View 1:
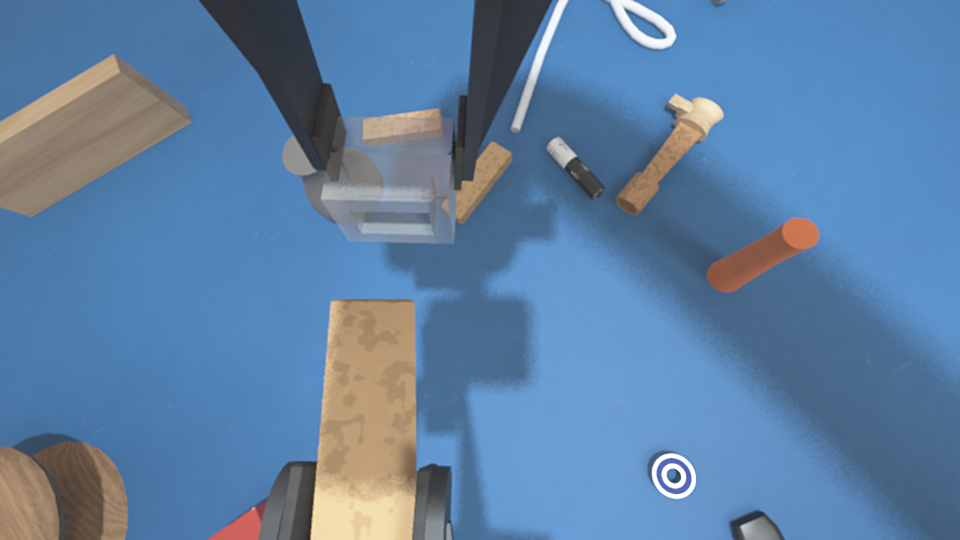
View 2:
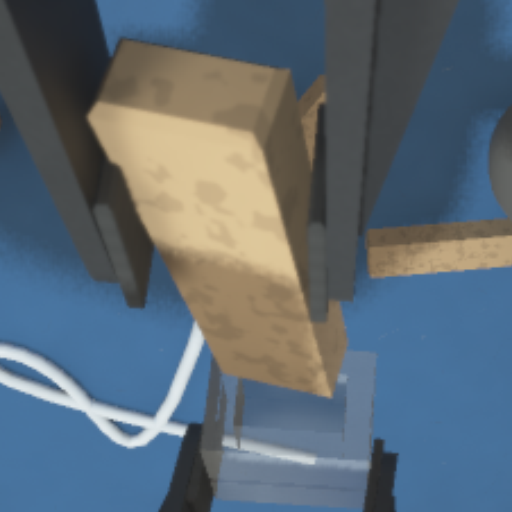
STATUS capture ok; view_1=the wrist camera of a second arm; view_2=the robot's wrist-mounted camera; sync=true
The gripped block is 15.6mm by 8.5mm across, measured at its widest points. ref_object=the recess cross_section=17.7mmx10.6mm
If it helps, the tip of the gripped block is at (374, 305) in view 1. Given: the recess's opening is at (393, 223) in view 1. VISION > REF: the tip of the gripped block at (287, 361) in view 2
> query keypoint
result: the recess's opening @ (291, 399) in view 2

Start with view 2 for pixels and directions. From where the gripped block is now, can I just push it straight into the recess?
No. Swing the gripped block's rear end 7 degrees right and 3 degrees farther from the camera, pivoting on its leading end. Twist it 12 degrees counterclockwise, as seen from its rear end. Move the gripped block 4.7 mm farther from the camera. Then push it straight in.

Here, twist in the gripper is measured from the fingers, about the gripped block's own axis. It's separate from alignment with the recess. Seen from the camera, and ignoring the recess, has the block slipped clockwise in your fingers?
Yes
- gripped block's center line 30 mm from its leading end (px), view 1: (368, 468)
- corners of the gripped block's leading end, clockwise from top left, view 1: (337, 298), (409, 299), (407, 311), (340, 311)
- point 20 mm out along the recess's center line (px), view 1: (383, 306)
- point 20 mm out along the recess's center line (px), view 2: (285, 336)
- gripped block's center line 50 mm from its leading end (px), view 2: (198, 118)
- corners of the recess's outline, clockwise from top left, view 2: (239, 366), (347, 374), (343, 433), (232, 425)
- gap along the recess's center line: 21.4 mm
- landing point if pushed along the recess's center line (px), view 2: (292, 426)
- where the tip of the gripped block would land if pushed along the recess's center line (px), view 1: (386, 213)

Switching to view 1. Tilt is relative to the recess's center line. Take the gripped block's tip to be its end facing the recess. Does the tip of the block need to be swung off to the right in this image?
Yes.

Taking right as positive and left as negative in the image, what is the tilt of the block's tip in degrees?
-5°

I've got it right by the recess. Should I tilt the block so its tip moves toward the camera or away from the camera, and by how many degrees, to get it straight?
Tip toward the camera, 6°
